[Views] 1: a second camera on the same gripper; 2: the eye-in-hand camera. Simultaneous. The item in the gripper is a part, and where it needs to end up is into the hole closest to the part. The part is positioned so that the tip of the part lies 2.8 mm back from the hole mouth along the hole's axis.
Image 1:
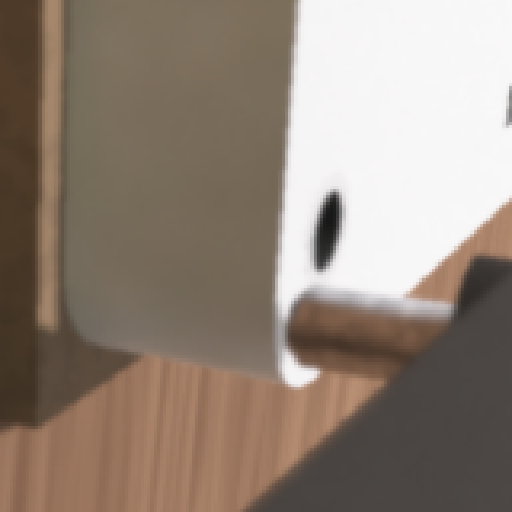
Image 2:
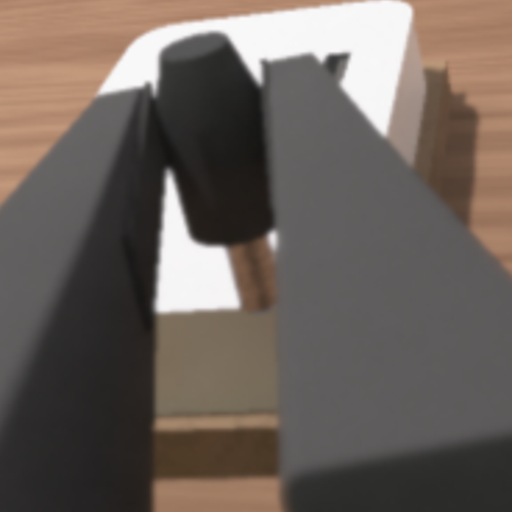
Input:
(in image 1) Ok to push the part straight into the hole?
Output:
Not yet. Tilt the part's back end 3° down in the image, pivoting on its tip. Move the part 6.6 mm up in the image and 11.0 mm away from the camera. Then slide it straight in.
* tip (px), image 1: (295, 323)
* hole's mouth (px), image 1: (327, 231)
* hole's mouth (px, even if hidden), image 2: (269, 264)
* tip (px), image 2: (263, 304)
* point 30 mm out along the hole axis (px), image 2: (218, 44)
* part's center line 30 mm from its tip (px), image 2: (198, 63)
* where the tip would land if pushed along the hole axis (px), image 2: (268, 325)
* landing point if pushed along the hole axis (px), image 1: (252, 315)
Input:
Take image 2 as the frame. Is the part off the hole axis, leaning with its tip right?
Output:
yes
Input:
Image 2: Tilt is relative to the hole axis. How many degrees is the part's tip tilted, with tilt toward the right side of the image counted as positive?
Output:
2°
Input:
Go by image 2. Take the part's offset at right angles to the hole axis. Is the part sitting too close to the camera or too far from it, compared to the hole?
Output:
Too close
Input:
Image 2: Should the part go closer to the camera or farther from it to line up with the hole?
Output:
Farther
